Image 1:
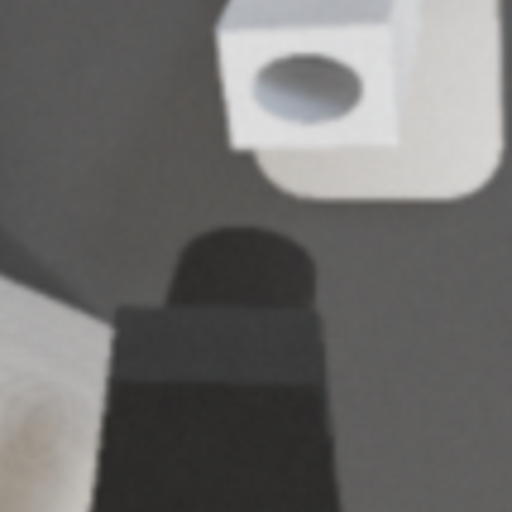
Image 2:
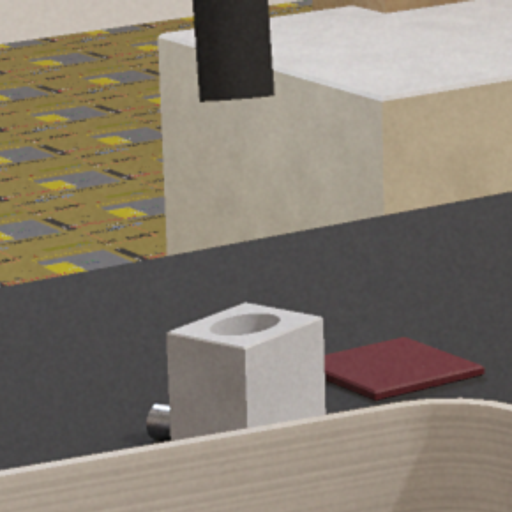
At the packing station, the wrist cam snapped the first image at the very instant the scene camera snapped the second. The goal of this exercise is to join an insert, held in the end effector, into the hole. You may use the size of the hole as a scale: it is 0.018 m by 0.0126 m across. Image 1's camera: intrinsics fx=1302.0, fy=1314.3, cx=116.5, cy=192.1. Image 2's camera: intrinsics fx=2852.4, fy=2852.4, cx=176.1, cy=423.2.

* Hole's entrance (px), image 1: (306, 89)
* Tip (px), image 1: (246, 270)
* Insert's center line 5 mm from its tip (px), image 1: (242, 289)
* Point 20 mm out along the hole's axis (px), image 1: (284, 156)
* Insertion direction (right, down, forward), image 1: [0.27, -0.54, 0.80]
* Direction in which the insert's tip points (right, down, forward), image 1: [0.18, -0.41, 0.89]
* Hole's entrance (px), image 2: (245, 324)
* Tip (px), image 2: (237, 98)
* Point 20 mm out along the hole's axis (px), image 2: (241, 231)
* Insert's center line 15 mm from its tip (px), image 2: (232, 24)
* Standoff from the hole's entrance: 47.9 mm
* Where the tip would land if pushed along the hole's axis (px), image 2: (245, 324)
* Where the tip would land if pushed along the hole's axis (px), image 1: (306, 89)
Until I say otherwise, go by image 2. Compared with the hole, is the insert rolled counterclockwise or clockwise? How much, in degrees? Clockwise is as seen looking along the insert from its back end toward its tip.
Clockwise, 7°
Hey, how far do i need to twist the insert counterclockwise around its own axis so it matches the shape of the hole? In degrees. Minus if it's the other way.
+7
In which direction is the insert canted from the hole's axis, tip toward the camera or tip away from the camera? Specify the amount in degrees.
Toward, 10°
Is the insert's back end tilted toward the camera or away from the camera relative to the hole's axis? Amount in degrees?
Away, 10°
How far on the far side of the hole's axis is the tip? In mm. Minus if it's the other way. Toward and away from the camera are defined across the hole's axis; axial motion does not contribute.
0.0
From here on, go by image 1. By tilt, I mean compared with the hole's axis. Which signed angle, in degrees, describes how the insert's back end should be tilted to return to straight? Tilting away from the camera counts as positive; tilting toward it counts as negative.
+10°
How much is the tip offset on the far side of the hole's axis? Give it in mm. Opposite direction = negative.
0.0
